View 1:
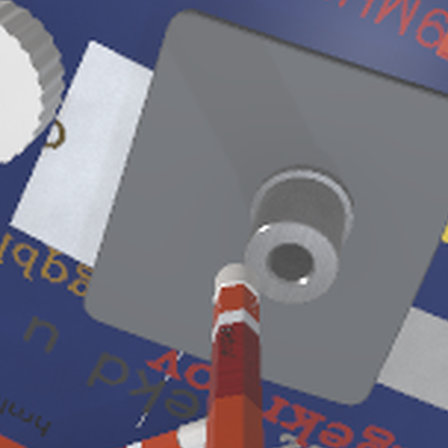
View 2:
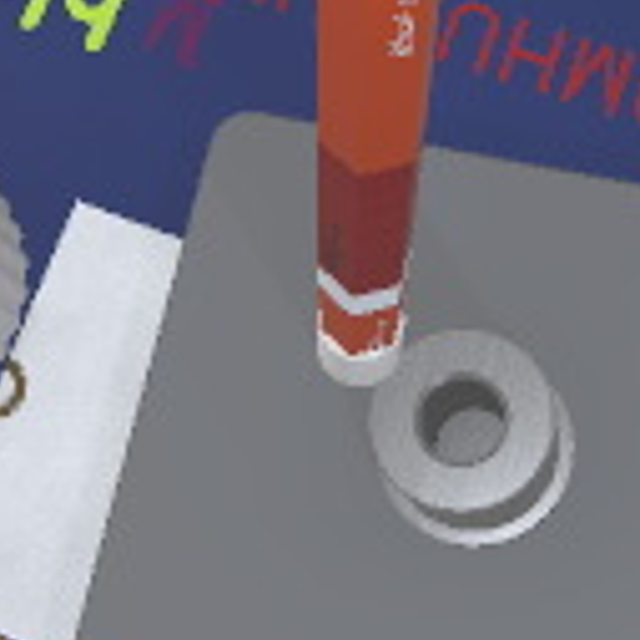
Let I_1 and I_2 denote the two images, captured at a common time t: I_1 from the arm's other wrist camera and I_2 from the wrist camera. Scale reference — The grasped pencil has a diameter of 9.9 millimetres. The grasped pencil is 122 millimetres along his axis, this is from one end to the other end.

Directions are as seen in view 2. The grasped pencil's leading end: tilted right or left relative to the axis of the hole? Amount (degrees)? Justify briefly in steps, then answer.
Leading end at (359, 349)
50 mm back along its center line: (369, 183)
If it were straight, that would be at (291, 247)
The difference has a component of 77.2 px right
At about 10.69 px/mm, that's 77.2 / 10.69 = 7.2 mm
Its tail end leans asin(7.2 / 50) = 8° that way, so its leading end points left
=> 8° left
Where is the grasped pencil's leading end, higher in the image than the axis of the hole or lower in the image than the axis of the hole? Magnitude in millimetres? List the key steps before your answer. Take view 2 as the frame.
Leading end at (359, 349), hole at (461, 418)
Gap along the axis ≈ 21.2 mm
Pushed straight in, it lands at (379, 379)
Its miss has a component of 42.6 px up in the image
Scale that way ≈ 7.57 px/mm
Offset = 42.6 / 7.57 = 5.6 mm
=> 5.6 mm higher
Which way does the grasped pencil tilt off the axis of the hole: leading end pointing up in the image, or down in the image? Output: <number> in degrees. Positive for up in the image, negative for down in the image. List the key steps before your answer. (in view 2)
Leading end at (359, 349)
50 mm back along its center line: (369, 183)
If it were straight, that would be at (291, 247)
The difference has a component of 62.6 px up in the image
At about 10.44 px/mm, that's 62.6 / 10.44 = 6.0 mm
Its tail end leans asin(6.0 / 50) = 7° that way, so its leading end points down in the image
=> -7
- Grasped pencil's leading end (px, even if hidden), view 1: (236, 281)
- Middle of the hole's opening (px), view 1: (290, 264)
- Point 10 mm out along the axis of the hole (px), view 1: (285, 283)
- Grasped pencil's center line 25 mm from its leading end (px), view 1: (236, 326)
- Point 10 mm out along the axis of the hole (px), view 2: (455, 407)
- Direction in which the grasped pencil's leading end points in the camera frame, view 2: [0.01, 0.53, 0.85]
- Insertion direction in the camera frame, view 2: [0.16, 0.42, 0.90]
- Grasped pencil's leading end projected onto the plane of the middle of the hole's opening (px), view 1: (250, 240)
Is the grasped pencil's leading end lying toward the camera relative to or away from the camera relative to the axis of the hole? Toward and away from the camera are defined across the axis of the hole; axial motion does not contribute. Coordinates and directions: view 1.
Toward
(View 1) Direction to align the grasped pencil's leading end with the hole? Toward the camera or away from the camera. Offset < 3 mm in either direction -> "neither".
Away
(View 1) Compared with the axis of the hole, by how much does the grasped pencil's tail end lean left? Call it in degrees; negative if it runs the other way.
-7
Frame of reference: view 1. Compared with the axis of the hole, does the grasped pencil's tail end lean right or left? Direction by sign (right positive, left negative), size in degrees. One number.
7
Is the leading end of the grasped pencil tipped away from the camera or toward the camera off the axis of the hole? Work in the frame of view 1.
Away
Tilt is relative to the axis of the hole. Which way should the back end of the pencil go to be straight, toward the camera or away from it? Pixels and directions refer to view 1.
Away from the camera, by 8°.
